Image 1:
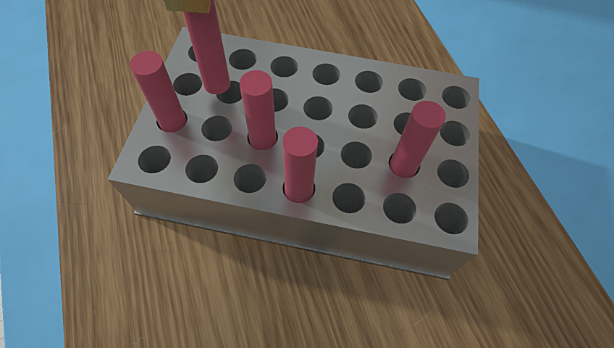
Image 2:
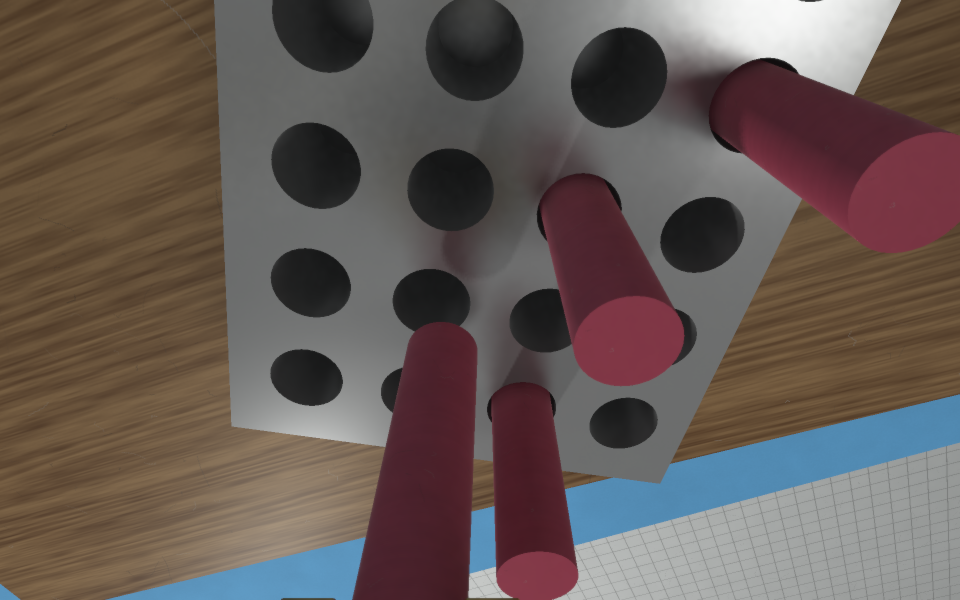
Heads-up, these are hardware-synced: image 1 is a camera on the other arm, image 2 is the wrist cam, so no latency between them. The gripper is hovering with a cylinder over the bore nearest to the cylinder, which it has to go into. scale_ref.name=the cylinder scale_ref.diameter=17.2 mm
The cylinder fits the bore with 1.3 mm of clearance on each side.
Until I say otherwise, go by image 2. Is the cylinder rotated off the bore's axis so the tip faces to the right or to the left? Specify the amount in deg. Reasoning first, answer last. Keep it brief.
Tip at (442, 351)
50 mm back along its center line: (420, 523)
If it were straight, that would be at (426, 524)
The difference has a component of 6.1 px to the left
At about 5.87 px/mm, that's 6.1 / 5.87 = 1.0 mm
Its tail end leans asin(1.0 / 50) = 1° that way, so its tip points to the right
Answer: 1° right
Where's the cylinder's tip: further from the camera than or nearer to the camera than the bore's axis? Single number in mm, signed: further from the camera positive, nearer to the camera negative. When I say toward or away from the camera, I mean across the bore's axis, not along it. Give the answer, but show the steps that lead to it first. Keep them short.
Image 2: tip at (442, 351), bore at (431, 303)
Image 1: tip at (217, 84), bore at (230, 91)
Let g be the gap along the axis, d the offset away from image 2's camera, and s the offset to the right in image 2
s ≈ 4.0 mm
In image 2 it looks 11.3 mm out along the axis: 0.52 g + 0.85 d - 0.02 s = 11.3
In image 1 it looks -7.4 mm across the axis (right is positive): -0.92 d - 0.39 s = -7.4
Solving: g = 11.5 mm, d = 6.3 mm
Answer: 6.3
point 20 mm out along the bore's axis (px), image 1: (226, 71)
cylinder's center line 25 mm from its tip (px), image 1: (210, 55)
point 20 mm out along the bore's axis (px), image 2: (425, 349)
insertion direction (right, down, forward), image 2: [0.00, -0.51, 0.86]
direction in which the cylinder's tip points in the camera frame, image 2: [0.02, -0.51, 0.86]
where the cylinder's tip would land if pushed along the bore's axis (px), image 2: (444, 325)
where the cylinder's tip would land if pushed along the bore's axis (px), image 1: (219, 95)
